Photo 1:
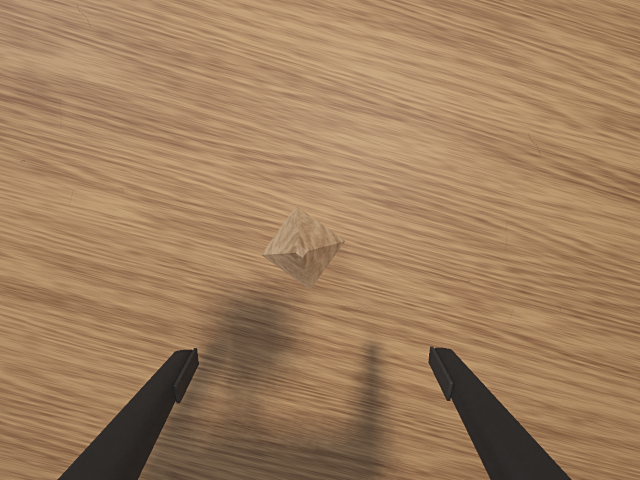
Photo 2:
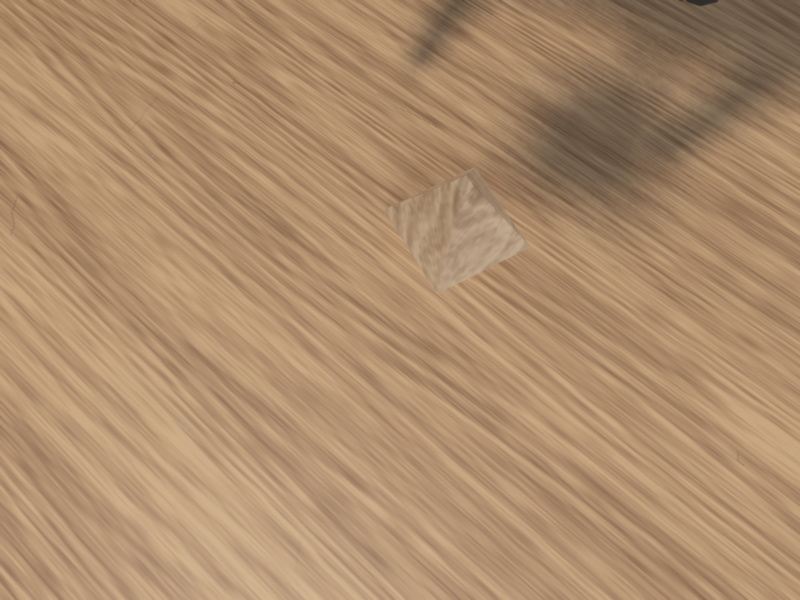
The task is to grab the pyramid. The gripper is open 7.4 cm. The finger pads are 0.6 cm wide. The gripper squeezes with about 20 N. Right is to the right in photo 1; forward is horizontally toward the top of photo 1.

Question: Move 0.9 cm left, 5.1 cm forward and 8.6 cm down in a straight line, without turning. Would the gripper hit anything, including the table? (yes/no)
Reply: yes
